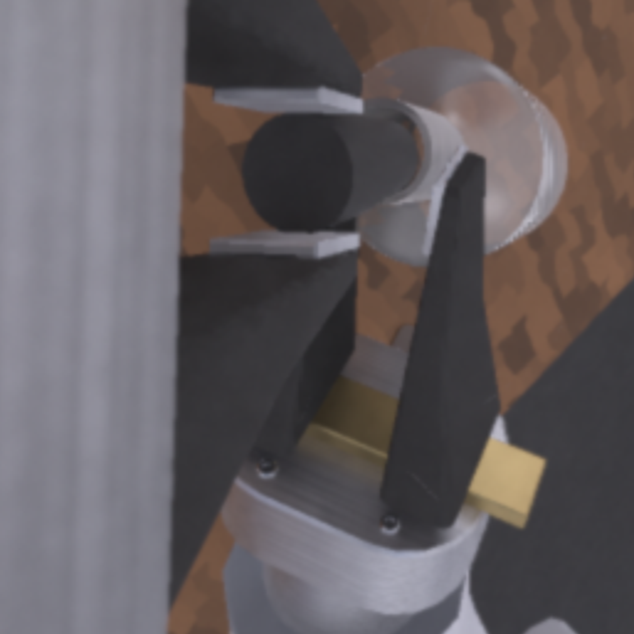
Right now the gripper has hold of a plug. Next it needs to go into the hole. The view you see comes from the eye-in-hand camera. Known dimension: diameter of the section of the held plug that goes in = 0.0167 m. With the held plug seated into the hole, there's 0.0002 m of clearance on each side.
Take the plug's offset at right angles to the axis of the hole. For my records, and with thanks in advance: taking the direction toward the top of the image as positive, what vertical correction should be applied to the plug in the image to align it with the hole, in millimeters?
+1 mm
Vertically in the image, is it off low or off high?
Low
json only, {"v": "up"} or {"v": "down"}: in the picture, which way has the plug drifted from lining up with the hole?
{"v": "down"}
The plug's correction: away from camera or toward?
Away from the camera.
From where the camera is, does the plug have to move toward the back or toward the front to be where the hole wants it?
back
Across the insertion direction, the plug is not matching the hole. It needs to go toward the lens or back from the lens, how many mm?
Back from the lens, 3 mm.
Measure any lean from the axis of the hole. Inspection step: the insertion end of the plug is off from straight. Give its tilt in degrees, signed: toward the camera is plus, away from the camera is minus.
6°
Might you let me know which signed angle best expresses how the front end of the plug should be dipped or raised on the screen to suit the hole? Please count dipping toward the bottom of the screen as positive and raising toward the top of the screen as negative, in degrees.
+6°
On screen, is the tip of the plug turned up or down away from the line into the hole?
up
